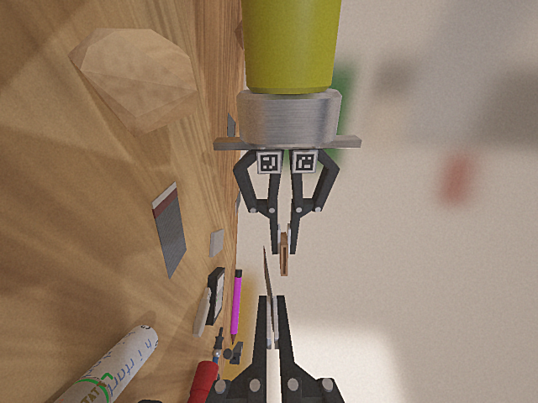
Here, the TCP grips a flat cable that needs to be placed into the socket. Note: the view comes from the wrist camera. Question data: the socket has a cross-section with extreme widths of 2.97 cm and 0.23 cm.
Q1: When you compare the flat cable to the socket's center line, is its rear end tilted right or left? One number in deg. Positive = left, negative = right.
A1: -6.6

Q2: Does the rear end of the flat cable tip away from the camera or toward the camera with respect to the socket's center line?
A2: away

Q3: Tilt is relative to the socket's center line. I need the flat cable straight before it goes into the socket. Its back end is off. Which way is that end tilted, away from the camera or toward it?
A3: Away from the camera.

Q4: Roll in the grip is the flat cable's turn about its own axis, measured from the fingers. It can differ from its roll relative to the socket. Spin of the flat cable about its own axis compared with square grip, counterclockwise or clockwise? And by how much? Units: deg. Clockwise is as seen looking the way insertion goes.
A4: clockwise, 0.2°

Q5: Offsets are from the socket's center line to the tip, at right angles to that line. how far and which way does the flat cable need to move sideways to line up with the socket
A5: 18.0 mm right

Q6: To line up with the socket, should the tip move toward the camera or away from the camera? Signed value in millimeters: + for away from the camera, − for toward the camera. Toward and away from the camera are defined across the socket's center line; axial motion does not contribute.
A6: 5.2

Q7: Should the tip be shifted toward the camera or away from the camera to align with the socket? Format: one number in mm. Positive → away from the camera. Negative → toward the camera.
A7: 5.2
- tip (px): [264, 258]
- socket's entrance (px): [284, 261]
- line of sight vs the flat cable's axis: 40.8°
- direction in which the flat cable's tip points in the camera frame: [-0.12, -0.43, 0.90]
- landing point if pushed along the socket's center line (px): [264, 257]
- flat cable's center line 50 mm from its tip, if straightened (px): [262, 305]
